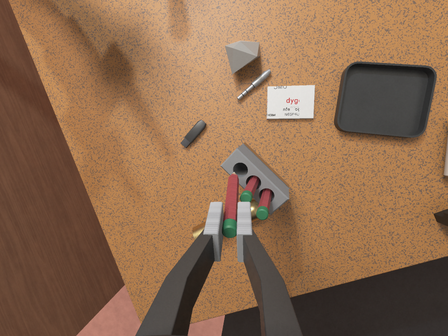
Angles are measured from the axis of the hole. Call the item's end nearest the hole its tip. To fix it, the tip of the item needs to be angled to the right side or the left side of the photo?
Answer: It needs to be angled to the right side.
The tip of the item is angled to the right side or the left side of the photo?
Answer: It is angled to the left side.
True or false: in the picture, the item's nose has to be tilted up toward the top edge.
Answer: False
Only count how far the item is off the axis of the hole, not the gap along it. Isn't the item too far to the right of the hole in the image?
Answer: No
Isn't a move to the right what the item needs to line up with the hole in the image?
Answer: Yes
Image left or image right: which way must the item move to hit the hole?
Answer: Image right
